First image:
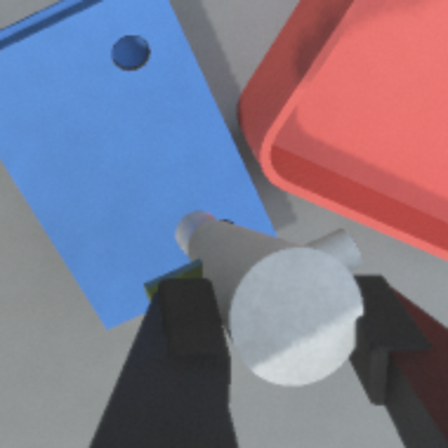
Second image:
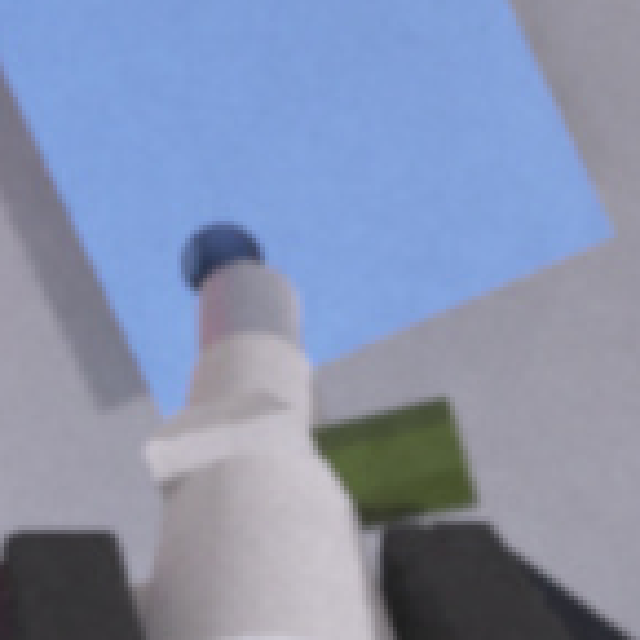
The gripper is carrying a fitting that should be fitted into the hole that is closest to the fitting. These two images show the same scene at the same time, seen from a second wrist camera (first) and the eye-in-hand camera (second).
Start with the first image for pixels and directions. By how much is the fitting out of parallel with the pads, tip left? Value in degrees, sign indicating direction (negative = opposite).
8
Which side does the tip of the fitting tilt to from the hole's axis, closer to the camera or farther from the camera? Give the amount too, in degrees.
farther, 21°
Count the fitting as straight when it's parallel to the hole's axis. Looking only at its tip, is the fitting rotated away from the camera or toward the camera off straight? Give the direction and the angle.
Away from the camera, 21°
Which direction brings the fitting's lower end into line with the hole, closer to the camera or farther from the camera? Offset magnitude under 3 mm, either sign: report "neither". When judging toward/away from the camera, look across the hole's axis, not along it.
closer
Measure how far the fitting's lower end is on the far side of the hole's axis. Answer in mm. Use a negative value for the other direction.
6.5
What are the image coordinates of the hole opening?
[131, 53]
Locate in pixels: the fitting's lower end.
[196, 232]
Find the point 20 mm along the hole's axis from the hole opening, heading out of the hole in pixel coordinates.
[142, 87]
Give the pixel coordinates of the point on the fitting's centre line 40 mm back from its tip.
[272, 295]
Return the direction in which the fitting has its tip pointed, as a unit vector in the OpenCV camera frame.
[-0.17, -0.04, 0.99]
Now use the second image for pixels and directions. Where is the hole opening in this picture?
[222, 263]
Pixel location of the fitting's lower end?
[247, 297]
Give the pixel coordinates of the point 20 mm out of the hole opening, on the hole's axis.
[235, 288]
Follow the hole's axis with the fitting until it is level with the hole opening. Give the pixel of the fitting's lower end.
[201, 212]
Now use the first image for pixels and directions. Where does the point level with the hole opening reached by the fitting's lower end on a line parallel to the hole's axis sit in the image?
[140, 75]
